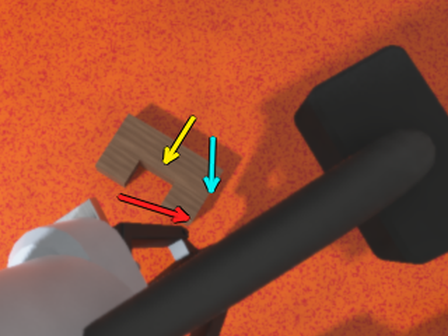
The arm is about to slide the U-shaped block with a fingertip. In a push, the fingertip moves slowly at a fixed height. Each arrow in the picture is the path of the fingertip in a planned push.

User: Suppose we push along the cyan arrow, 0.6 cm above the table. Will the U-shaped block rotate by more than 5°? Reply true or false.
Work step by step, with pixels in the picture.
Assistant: The push goes from [212, 138] to [211, 190].
In the picture, it goes mostly down.
The center of mass is at [160, 167].
The push's line passes right of the center of mass.
Pushing down, right of the center of mass, turns it clockwise.
Answer: true
